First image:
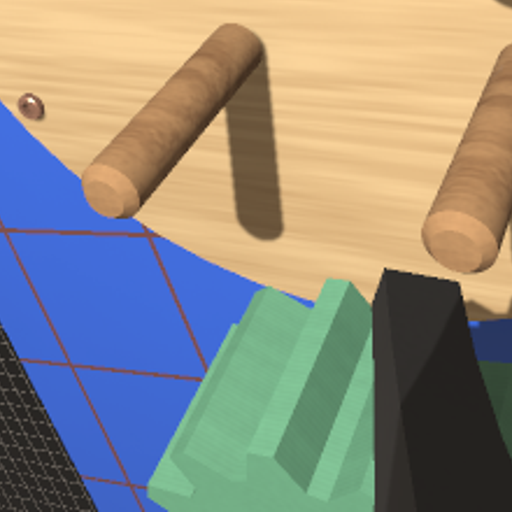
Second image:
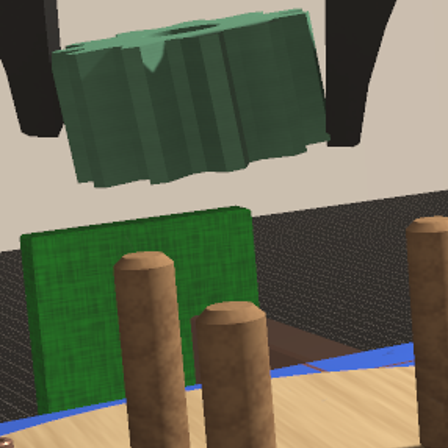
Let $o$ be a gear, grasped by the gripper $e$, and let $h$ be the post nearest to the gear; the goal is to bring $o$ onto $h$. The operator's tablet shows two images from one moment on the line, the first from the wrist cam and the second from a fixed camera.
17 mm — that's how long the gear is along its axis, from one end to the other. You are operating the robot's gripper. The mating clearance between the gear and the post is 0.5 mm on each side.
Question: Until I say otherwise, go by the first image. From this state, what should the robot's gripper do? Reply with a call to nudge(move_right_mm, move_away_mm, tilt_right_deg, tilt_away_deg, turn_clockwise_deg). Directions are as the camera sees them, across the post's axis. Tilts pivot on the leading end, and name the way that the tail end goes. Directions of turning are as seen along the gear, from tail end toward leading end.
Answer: nudge(1.2, -1.4, -2, -6, 0)
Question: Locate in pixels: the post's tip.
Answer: (455, 251)
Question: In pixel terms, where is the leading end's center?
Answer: (384, 395)
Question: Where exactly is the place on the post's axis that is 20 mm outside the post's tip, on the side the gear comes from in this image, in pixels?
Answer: (400, 391)
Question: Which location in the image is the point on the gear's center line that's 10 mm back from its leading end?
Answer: (349, 492)
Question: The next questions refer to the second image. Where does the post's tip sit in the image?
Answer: (229, 306)
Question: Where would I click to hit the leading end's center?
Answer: (207, 157)
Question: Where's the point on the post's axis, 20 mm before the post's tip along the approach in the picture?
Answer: (217, 159)
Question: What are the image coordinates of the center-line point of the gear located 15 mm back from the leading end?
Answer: (184, 47)
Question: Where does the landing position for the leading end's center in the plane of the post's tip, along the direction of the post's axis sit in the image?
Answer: (220, 304)
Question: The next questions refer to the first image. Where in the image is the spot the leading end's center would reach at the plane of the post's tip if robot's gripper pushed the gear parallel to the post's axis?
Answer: (442, 255)
